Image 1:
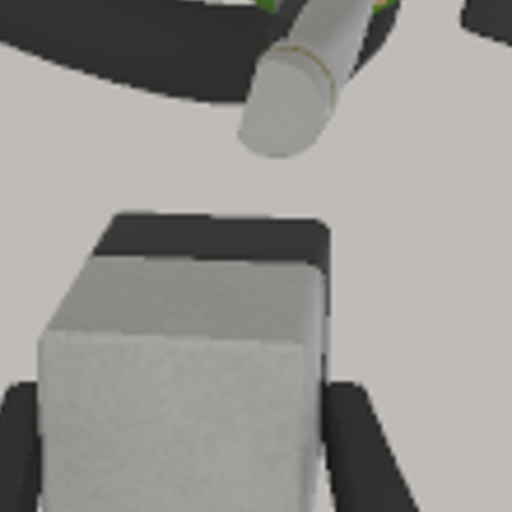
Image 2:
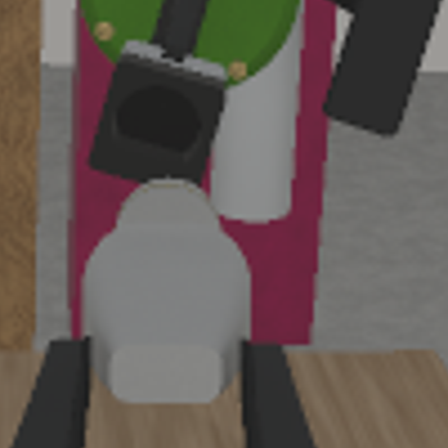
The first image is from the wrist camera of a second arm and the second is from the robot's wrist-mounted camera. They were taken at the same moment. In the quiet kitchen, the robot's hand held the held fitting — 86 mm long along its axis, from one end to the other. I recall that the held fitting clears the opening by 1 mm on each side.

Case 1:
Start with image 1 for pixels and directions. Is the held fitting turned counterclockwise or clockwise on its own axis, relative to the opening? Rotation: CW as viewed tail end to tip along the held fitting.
counterclockwise
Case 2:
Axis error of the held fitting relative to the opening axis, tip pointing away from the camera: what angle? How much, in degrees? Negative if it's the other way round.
2
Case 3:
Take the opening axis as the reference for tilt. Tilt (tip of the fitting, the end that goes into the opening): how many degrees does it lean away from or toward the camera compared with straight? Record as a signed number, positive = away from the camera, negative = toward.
2°
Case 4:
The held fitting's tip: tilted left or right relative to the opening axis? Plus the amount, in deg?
left, 6°
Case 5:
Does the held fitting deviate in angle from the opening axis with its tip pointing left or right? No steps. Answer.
left
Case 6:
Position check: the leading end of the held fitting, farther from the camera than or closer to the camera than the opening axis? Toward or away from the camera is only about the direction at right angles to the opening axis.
closer
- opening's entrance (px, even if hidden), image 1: [219, 319]
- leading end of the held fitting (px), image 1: [274, 109]
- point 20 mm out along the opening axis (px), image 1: [240, 254]
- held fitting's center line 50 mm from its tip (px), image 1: [328, 41]
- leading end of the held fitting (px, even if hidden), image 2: [168, 228]
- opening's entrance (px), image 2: [156, 129]
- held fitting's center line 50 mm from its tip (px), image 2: [167, 294]
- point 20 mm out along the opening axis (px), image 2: [152, 150]
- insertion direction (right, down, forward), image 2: [0.02, -0.09, 1.00]
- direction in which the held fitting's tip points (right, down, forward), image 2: [0.00, 0.01, 1.00]
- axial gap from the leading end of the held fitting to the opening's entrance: 69.0 mm
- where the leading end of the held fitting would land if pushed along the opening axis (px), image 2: [180, 138]
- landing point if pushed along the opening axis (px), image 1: [215, 276]
